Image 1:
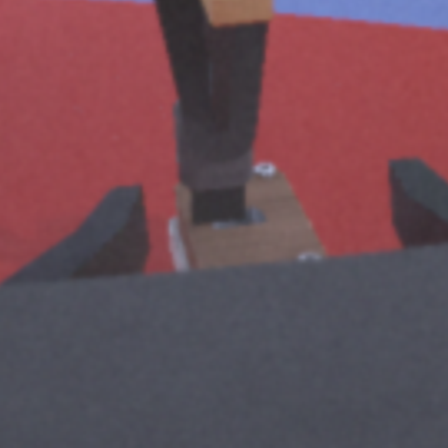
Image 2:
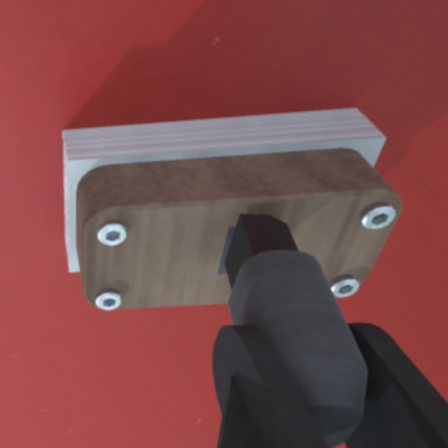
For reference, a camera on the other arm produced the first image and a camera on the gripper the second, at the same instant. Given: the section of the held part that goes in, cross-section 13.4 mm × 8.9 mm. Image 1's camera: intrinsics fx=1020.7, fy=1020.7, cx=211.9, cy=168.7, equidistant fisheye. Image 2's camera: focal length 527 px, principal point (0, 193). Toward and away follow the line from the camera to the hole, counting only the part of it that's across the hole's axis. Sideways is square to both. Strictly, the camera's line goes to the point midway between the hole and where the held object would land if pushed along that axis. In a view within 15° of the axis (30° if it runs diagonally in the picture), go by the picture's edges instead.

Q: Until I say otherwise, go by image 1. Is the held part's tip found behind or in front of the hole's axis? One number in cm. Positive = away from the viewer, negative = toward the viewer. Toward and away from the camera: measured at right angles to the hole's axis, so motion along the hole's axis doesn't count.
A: -0.08
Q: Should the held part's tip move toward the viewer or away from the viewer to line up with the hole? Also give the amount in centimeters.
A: Away, 0.08 cm
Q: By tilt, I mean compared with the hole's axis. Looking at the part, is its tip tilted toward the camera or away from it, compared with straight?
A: away
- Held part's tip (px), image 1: (217, 213)
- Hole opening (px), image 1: (238, 217)
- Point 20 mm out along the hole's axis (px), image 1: (233, 148)
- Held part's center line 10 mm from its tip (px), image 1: (216, 181)
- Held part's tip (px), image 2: (255, 239)
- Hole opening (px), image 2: (245, 250)
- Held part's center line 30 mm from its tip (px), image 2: (303, 378)
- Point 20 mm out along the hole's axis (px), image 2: (286, 332)
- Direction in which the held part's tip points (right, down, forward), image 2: [0.12, -0.64, 0.76]
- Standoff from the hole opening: 0.22 cm
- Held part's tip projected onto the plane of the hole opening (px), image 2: (251, 231)
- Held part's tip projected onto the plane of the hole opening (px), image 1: (218, 220)
